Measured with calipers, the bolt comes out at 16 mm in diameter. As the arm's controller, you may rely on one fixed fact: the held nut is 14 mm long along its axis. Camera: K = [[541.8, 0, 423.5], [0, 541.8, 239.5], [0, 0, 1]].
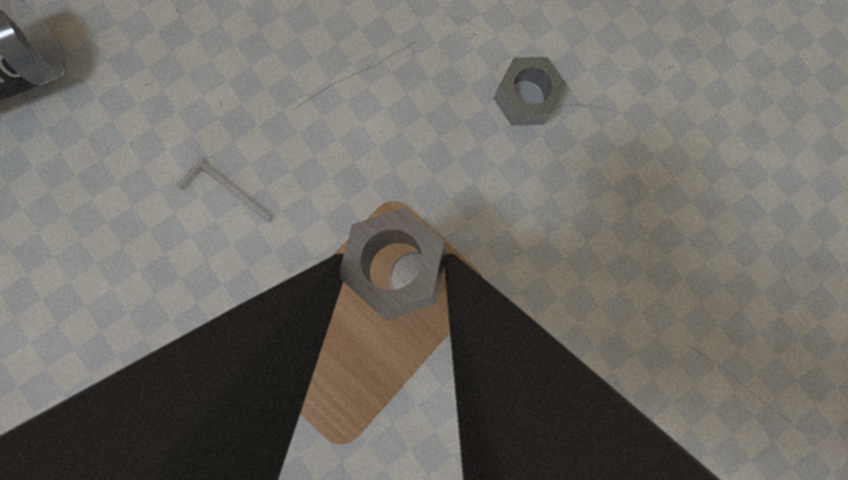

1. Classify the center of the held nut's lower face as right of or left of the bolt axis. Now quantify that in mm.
left, 5.3 mm
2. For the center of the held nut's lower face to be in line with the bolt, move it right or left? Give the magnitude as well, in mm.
right, 5.3 mm
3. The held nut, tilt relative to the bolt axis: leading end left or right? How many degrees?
right, 8 degrees
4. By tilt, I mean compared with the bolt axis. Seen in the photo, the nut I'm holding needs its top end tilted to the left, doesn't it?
No
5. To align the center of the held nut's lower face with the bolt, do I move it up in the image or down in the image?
down
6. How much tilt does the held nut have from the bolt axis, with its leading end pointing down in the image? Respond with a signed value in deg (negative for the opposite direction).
8
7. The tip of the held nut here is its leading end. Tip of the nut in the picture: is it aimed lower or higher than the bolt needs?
lower
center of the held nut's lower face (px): [398, 270]
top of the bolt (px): [415, 277]
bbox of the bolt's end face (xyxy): [391, 253, 439, 301]
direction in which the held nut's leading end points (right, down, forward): [0.09, 0.28, 0.96]
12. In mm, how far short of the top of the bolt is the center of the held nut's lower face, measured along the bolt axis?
Unclear from nearly end-on: roughly 0 to 15 mm. A side view would settle it.
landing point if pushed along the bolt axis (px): [398, 272]
